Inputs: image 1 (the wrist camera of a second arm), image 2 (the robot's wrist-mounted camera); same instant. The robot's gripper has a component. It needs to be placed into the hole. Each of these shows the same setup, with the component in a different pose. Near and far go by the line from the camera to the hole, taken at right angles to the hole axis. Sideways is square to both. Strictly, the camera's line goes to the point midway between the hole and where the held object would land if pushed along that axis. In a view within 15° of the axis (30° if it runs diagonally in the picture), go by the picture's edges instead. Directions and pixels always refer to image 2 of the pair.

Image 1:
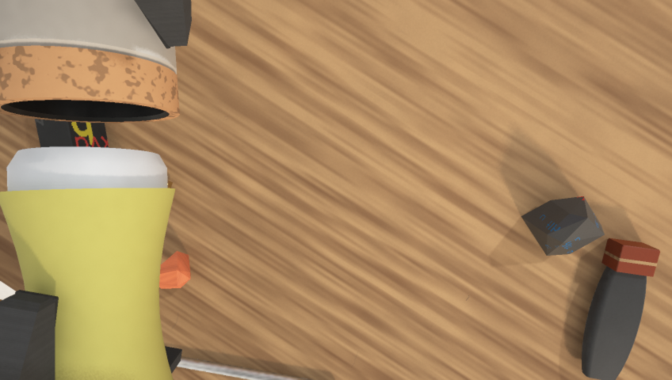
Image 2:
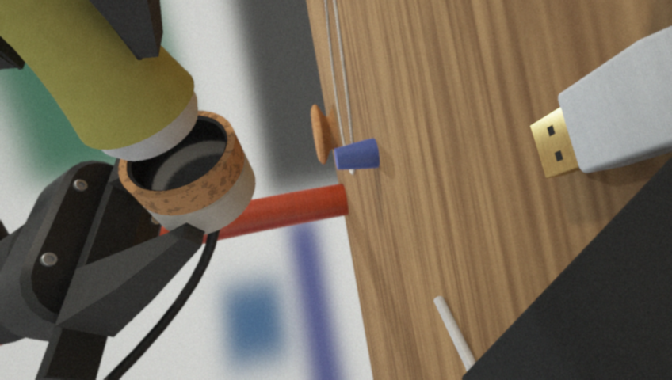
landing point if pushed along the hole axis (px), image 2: (171, 149)

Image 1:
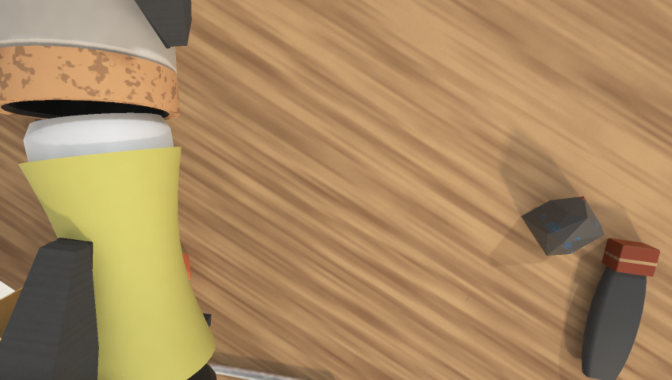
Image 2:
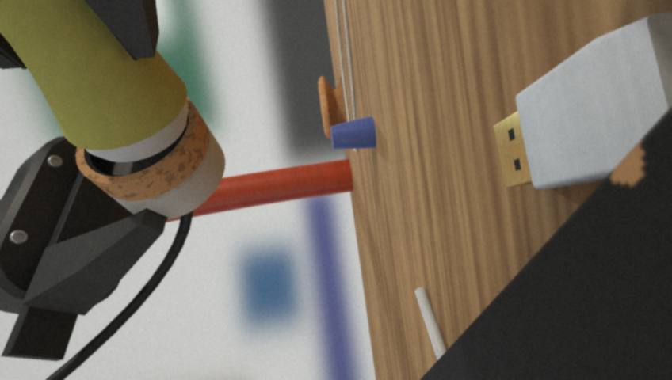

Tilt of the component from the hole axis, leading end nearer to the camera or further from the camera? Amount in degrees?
0 degrees
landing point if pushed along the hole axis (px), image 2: (144, 131)
